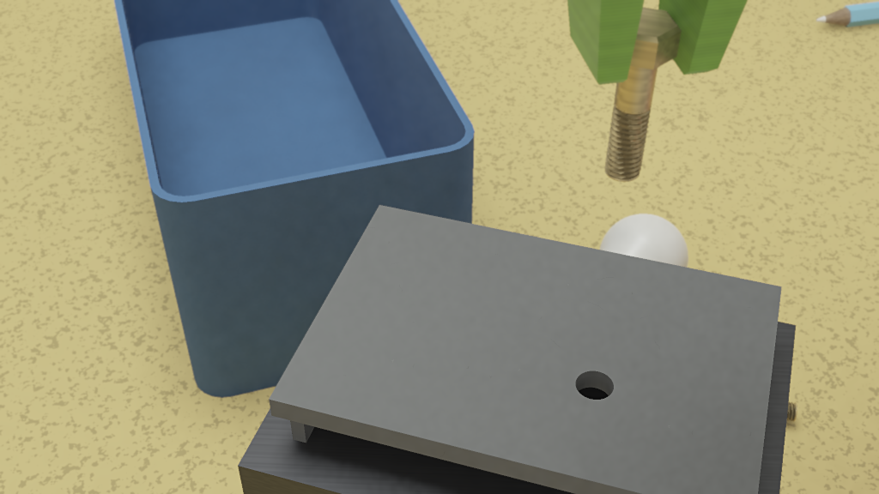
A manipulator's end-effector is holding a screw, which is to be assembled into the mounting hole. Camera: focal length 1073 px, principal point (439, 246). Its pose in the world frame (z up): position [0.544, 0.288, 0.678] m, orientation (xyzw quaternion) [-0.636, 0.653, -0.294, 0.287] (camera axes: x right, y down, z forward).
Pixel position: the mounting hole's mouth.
(594, 385)

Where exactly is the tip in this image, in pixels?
(622, 171)

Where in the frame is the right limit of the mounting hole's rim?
(613, 388)

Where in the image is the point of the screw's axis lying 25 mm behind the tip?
(642, 37)

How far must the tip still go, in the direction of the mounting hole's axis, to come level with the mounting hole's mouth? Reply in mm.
53.9 mm

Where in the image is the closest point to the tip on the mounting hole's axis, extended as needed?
(625, 167)

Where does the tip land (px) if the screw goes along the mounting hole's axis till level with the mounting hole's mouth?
(591, 389)

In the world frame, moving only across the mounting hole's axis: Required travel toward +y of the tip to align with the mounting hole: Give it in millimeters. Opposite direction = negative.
-0.7

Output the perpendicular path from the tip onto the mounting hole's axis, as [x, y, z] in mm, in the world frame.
[1.1, -0.7, 0.0]

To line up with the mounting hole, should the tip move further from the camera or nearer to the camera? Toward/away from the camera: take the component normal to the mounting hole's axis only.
Further

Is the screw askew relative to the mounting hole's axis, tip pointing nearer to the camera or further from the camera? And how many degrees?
0°

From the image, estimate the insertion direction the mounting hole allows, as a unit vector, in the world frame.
[0.00, 0.00, -1.00]

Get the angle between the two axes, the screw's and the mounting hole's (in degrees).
1°
